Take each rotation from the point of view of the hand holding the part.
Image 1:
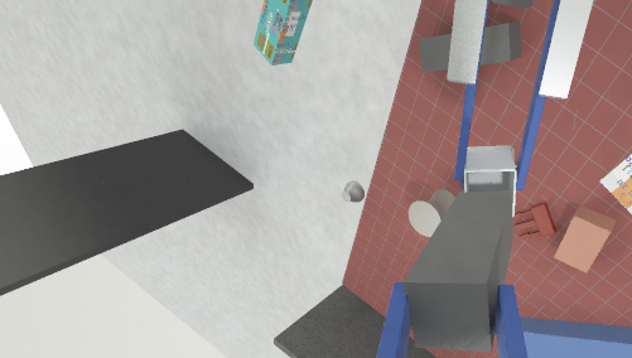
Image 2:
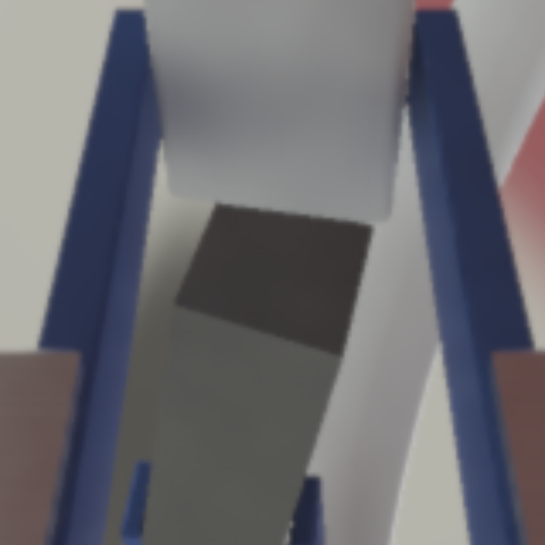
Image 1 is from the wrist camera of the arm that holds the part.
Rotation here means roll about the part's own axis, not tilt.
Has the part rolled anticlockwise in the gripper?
Yes
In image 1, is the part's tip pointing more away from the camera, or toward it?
Away
